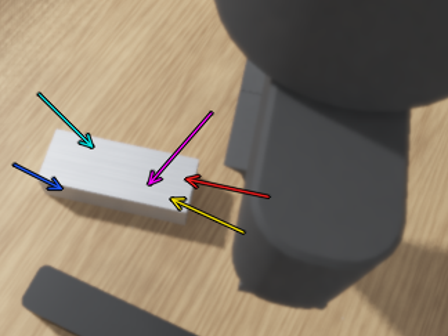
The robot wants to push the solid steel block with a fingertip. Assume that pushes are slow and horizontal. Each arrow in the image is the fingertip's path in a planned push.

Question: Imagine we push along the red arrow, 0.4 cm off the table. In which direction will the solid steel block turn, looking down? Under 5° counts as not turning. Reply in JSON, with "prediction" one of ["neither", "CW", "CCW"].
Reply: {"prediction": "neither"}
